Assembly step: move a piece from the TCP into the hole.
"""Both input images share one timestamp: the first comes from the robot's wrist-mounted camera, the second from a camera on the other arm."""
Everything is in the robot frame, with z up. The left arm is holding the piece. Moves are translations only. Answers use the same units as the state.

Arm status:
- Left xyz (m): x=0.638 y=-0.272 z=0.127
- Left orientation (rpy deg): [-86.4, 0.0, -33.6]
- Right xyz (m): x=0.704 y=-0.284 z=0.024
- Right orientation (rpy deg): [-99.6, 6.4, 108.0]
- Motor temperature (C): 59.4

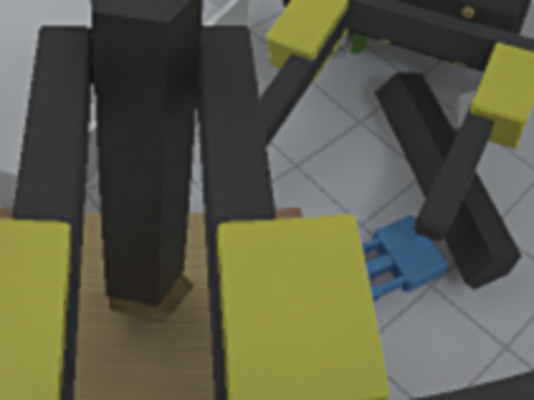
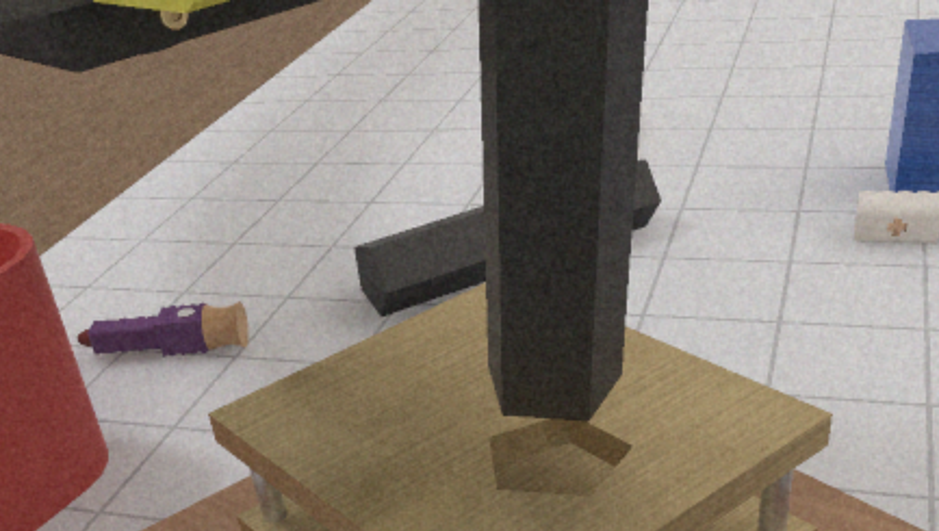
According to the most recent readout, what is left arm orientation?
[-86.4, 0.0, -33.6]
